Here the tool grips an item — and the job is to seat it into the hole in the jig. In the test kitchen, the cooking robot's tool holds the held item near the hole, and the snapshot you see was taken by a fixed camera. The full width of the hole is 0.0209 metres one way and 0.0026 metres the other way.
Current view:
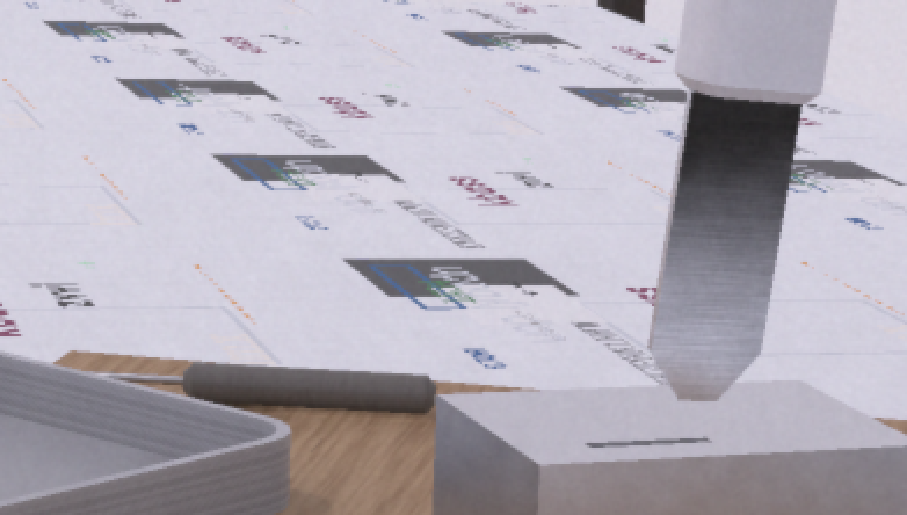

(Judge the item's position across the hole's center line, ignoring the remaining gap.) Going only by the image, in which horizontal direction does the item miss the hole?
Rightward

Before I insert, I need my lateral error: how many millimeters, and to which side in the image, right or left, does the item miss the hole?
7.0 mm, right

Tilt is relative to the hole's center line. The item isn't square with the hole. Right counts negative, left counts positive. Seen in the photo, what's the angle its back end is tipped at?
-5°

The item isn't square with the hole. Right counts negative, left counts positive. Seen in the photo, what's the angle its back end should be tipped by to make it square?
5°

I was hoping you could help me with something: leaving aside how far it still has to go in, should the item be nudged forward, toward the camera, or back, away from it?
back

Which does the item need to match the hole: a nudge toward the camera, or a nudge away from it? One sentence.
It needs a nudge away from the camera.
